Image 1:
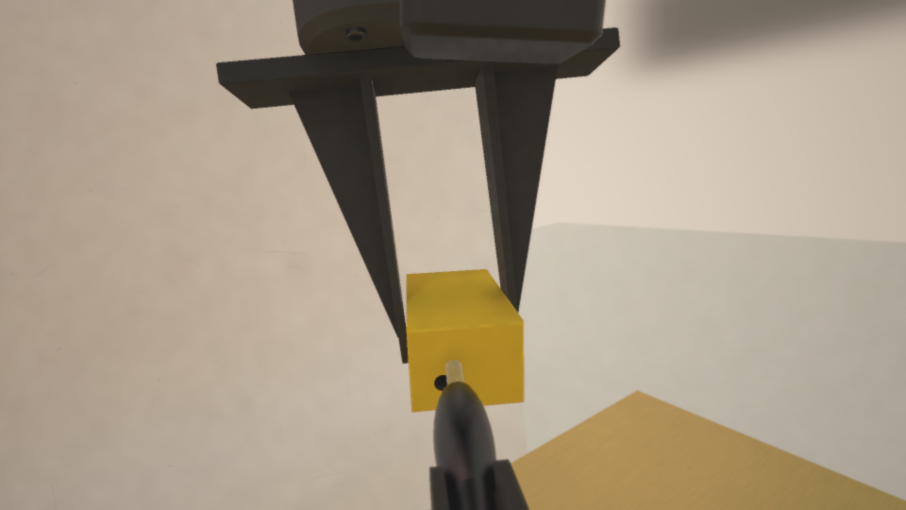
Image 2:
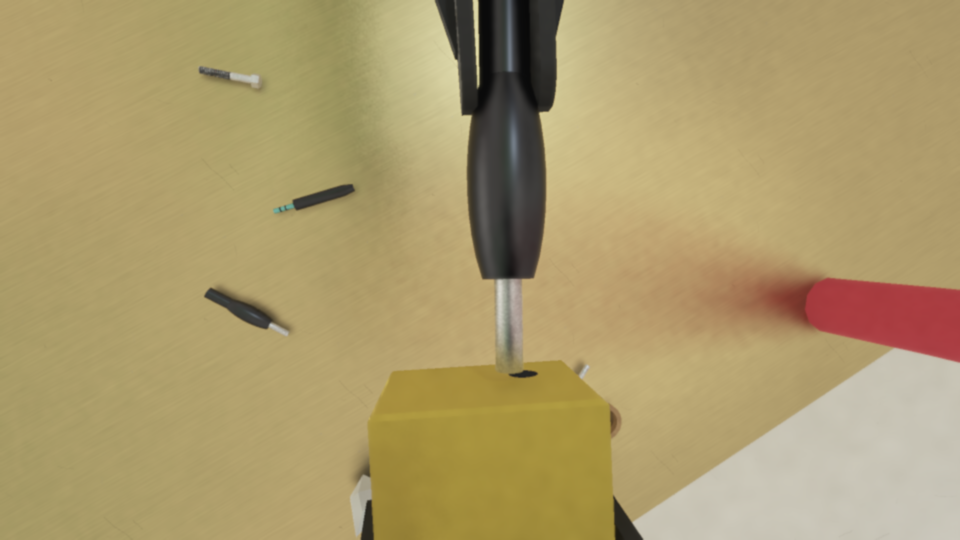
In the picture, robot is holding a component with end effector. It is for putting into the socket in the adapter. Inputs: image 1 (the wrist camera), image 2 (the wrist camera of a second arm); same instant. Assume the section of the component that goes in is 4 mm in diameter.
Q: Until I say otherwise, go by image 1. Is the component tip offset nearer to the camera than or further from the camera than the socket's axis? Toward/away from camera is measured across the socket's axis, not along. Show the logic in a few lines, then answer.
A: Image 1: tip at (453, 366), socket at (442, 382)
Image 2: tip at (509, 370), socket at (523, 373)
Let g be the gap along the axis, d the offset away from image 1's camera, and s the offset to the right in image 1
s ≈ 3.4 mm
In image 1 it looks -3.4 mm out along the axis: 0.48 g + 0.88 d - 0.03 s = -3.4
In image 2 it looks 0.5 mm out along the axis: 0.97 g + 0.25 d - 0.07 s = 0.5
Solving: g = 2.0 mm, d = -4.8 mm
=> nearer
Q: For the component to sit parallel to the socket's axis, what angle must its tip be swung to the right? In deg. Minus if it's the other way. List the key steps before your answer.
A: Tip at (453, 366)
30 mm back along its center line: (464, 448)
If it were straight, that would be at (470, 441)
The difference has a component of 7.0 px to the left
At about 5.44 px/mm, that's 7.0 / 5.44 = 1.3 mm
Its back end leans asin(1.3 / 30) = 2° that way, so its tip points to the right
=> -2
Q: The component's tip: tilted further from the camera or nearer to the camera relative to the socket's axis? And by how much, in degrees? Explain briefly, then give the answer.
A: If it were straight, the component would be seen about 27° from end-on
It's seen about 30° from end-on
Its back end leans 30 - 27 = 3° further from the camera, so its tip points nearer to the camera
=> nearer, 3°
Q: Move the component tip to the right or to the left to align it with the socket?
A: left
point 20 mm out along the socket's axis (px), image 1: (450, 429)
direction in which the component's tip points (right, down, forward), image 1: [-0.07, -0.26, 0.96]
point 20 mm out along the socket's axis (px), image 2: (517, 244)
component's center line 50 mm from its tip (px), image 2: (503, 23)
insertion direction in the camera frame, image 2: [0.05, 1.00, 0.04]
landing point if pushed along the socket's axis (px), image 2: (510, 384)
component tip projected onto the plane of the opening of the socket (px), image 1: (452, 362)
